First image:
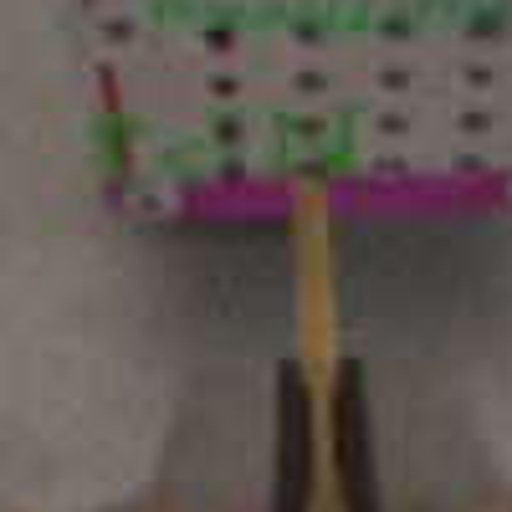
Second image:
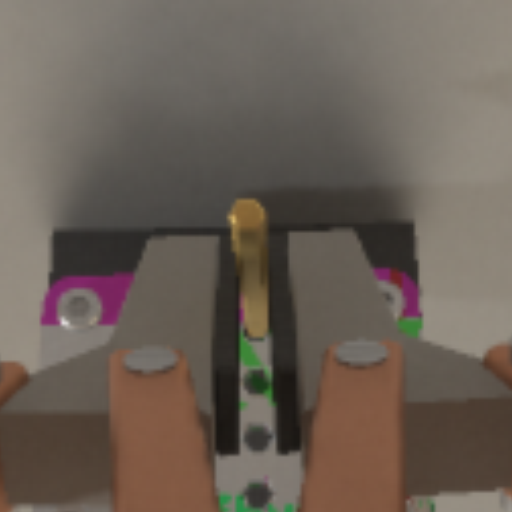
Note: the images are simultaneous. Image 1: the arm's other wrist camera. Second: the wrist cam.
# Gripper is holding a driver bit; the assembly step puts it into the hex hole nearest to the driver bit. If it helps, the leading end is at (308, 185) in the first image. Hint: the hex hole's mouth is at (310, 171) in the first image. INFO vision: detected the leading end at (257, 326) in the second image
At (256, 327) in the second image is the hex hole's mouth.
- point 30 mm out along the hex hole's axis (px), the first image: (320, 433)
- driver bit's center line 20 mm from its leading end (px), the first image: (317, 340)
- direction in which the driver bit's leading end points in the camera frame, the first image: [0.01, -0.74, 0.67]
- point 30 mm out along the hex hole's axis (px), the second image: (253, 243)
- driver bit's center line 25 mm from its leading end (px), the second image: (254, 286)
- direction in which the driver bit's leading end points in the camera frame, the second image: [0.10, 0.39, 0.92]
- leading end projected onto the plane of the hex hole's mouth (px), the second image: (257, 331)
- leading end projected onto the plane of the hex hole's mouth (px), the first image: (307, 169)

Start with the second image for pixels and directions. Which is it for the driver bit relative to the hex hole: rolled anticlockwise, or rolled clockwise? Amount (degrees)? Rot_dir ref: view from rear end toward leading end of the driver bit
Can't tell exactly from this view: somewhere between 31° clockwise and 10° anticlockwise. I'd look again from closer, or from another side.

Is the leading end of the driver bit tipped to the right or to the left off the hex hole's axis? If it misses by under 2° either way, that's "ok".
ok

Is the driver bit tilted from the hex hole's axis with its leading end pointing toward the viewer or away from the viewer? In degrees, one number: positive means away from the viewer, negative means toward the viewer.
8

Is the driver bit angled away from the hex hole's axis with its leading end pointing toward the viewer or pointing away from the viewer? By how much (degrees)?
8° away
